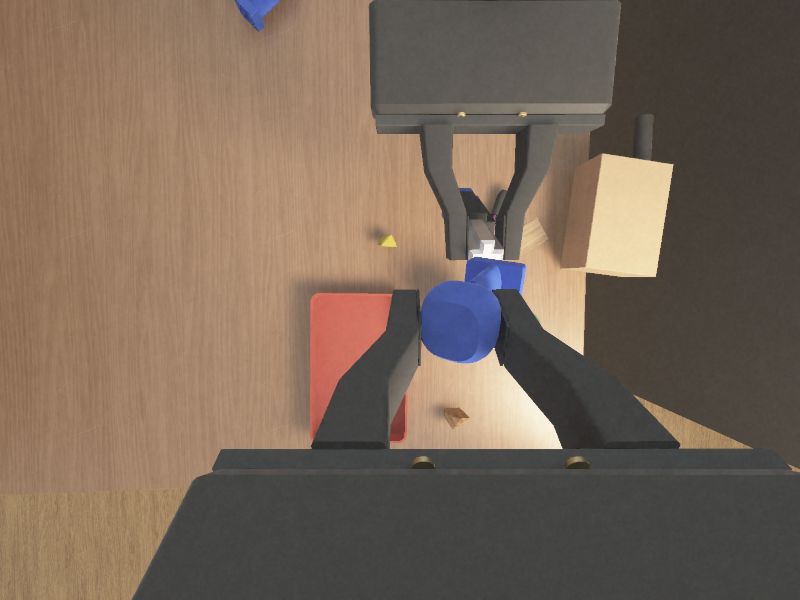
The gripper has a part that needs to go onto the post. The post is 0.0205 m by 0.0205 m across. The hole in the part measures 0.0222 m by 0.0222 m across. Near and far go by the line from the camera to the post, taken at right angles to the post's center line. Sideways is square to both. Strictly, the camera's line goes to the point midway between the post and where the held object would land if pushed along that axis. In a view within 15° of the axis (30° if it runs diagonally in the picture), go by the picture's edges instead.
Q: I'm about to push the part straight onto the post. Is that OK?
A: No. Tilt the part's back end 19° to the right and 25° further from the camera, pivoting on its leading end. Shift the part 2.5 mm to the right and 3.6 mm further from the camera. Then guide it straight on.

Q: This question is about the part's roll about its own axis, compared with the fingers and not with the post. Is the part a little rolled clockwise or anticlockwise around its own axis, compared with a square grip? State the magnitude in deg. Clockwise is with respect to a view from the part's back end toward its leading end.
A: 3° clockwise
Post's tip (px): (486, 257)
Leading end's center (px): (495, 285)
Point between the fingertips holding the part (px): (453, 308)
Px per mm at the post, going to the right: 1.7
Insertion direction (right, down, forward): [-0.02, -0.51, 0.86]
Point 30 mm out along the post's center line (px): (499, 281)
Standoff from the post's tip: 37.9 mm
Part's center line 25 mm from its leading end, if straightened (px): (508, 312)
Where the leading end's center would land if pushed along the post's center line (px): (480, 254)
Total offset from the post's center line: 4.4 mm
